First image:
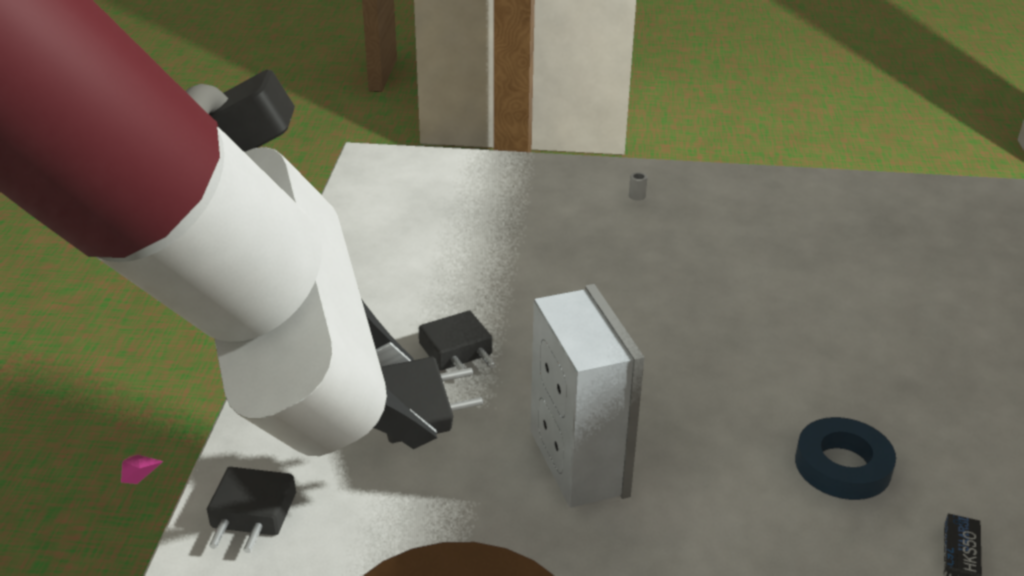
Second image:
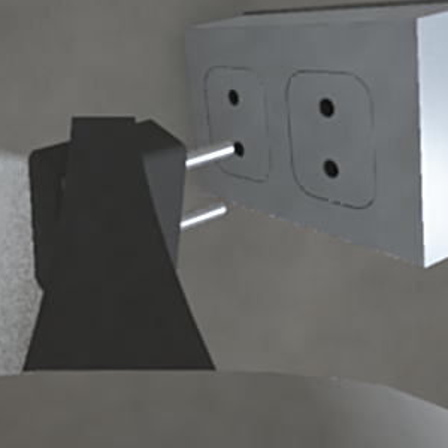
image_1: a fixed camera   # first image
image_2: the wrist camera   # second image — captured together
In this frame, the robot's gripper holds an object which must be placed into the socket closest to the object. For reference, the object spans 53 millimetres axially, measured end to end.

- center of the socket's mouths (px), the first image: (552, 378)
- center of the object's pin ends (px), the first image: (477, 386)
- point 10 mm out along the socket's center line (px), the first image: (535, 381)
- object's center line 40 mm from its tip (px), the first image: (404, 401)
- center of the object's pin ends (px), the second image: (224, 178)
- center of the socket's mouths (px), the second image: (328, 138)
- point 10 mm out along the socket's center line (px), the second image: (304, 146)
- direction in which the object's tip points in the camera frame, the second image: [0.88, -0.25, 0.41]
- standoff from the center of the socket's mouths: 0.043 m
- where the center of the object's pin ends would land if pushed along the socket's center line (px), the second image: (342, 139)
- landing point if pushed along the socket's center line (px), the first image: (552, 370)
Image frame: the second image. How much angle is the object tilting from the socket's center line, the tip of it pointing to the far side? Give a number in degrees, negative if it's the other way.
0
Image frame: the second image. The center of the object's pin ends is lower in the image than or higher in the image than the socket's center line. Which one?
lower
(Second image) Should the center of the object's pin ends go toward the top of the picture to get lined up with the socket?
yes
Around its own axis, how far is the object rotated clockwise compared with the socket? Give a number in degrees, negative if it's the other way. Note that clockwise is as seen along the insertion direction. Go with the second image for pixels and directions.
+19
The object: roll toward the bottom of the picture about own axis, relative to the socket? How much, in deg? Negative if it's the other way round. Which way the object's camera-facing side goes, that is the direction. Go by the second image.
+19
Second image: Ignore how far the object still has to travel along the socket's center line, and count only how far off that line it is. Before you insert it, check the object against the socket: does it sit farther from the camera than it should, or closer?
Closer
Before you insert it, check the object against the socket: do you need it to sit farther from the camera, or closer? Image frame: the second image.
Farther
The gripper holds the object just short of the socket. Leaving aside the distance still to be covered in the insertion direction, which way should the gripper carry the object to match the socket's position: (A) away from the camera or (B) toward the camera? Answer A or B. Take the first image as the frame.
A
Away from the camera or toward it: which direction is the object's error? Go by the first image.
Toward the camera.
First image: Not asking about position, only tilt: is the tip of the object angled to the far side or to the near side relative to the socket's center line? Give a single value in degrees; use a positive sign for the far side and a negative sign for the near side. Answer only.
0
